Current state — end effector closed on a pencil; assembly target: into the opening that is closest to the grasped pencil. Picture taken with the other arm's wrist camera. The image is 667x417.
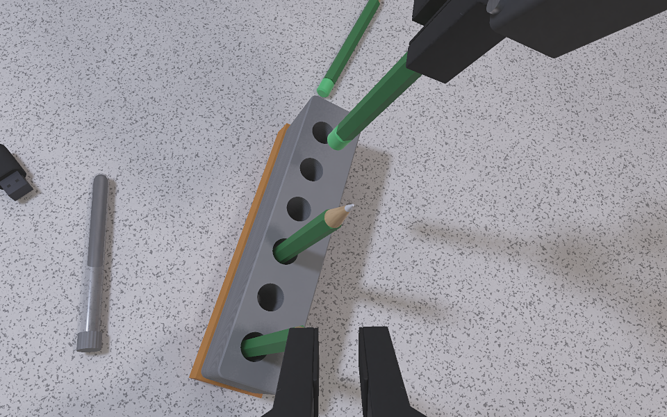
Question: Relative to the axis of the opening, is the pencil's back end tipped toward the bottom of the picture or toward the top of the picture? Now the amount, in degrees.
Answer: Down, 1°
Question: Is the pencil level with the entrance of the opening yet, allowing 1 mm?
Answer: No
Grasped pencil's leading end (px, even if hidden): (335, 141)
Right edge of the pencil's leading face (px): (342, 143)
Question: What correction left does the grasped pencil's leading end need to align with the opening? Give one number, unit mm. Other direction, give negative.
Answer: -4.6
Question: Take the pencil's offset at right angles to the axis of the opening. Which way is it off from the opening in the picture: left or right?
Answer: Left
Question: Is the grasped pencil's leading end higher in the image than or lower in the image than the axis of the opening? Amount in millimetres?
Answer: Lower, 3.6 mm
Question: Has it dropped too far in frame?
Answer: Yes
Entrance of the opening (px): (311, 169)
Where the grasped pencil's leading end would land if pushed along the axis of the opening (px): (302, 174)
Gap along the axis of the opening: 40.3 mm
